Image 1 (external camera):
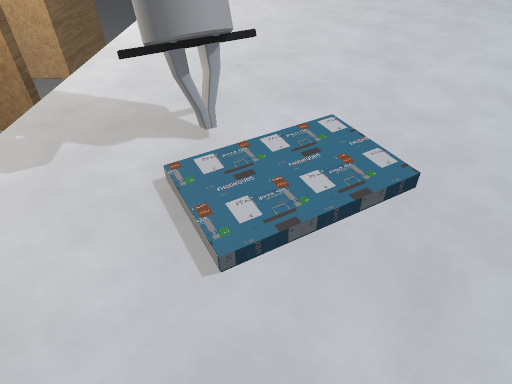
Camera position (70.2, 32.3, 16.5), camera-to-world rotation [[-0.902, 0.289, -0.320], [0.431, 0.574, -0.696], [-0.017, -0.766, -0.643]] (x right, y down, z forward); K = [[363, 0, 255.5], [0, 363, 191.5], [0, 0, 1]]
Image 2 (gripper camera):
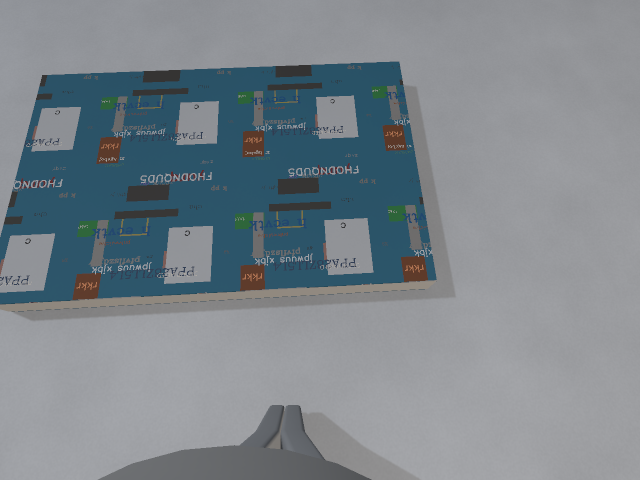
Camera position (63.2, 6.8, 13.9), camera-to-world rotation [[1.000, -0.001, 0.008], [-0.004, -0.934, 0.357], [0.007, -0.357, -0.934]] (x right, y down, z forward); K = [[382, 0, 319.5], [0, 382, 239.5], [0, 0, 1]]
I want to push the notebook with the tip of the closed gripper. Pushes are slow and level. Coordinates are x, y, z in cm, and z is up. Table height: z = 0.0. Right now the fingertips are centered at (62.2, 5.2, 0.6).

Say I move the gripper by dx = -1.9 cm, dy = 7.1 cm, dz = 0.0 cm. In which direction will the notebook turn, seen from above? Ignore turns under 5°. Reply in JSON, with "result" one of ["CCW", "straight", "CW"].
{"result": "straight"}

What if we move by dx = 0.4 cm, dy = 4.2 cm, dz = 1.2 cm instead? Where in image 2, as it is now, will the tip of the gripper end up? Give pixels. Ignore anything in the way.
(298, 297)

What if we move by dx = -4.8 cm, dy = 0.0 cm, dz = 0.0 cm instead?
(129, 439)

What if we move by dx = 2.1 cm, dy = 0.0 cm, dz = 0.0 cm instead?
(351, 438)

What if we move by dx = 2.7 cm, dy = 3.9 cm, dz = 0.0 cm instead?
(365, 312)

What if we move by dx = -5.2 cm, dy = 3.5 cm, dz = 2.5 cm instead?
(97, 310)
